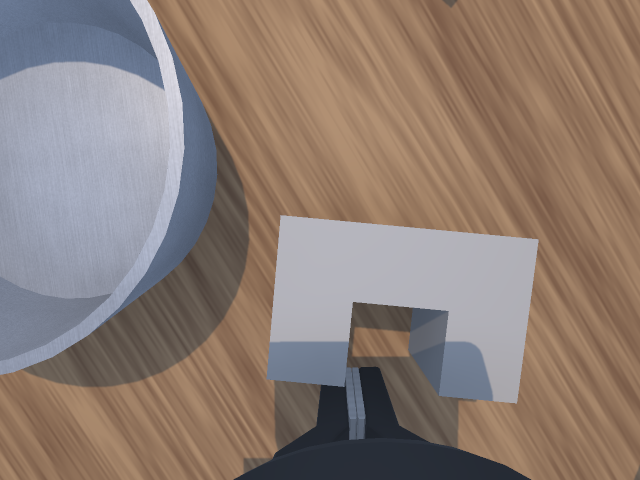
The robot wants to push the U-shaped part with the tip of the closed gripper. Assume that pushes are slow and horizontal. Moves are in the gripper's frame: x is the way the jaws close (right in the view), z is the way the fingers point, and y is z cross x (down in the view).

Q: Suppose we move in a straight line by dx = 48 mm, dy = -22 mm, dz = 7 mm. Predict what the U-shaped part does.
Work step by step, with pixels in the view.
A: The push goes from [351, 379] to [482, 316].
In the view, it goes mostly right.
The center of mass is at [389, 288]. Projected to the push's height, it's at [384, 284].
The push's line passes below the center of mass.
Pushing right, below the center of mass, turns it counterclockwise.
Answer: It slides, and turns counterclockwise by about 35° (seen from above).
